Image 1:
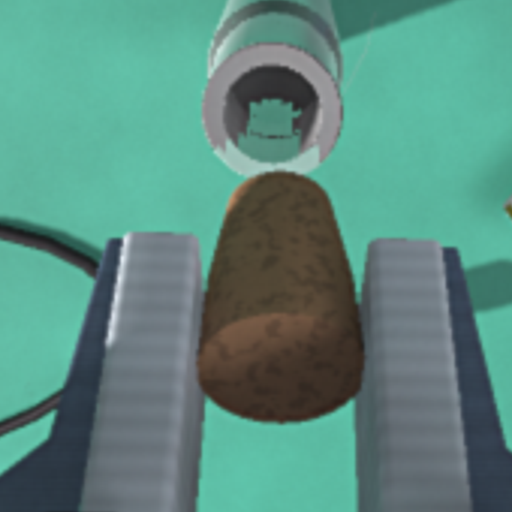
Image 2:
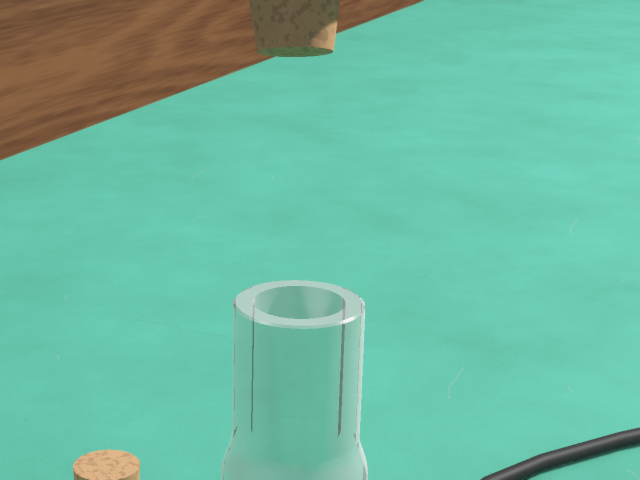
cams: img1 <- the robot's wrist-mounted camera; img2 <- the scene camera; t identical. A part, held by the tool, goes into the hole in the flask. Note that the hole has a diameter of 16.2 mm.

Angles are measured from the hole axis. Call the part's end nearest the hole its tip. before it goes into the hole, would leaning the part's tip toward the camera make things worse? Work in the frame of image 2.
yes
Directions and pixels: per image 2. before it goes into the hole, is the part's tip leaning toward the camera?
yes
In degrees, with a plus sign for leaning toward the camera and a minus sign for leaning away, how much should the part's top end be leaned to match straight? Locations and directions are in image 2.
+18°
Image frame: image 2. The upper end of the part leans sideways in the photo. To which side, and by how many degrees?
Left, 2°
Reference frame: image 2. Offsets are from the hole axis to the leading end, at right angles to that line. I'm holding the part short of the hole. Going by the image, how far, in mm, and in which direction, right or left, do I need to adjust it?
2 mm, right
